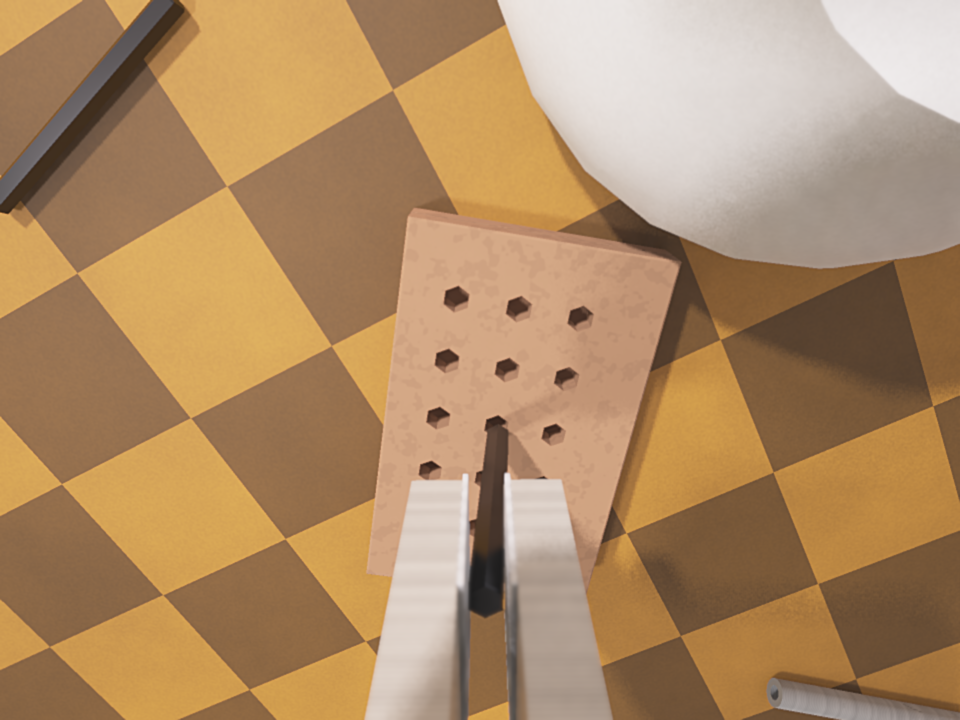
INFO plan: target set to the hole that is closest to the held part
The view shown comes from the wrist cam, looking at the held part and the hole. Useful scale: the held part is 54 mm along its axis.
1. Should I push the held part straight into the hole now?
No. Tilt the held part's rear end 2.7 degrees to the right and 7.4 degrees further from the camera, pivoting on its tip. Roll it 9.8 degrees clockwise, as seen from its rear end. Then guide it straight in.
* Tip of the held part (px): [498, 435]
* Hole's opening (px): [496, 426]
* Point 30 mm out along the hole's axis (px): [500, 512]
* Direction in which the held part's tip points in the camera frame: [0.04, -0.25, 0.97]
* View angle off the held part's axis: 21.5 degrees
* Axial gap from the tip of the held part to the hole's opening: 2.8 mm
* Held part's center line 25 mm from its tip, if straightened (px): [501, 507]
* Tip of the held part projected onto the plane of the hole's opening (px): [497, 428]
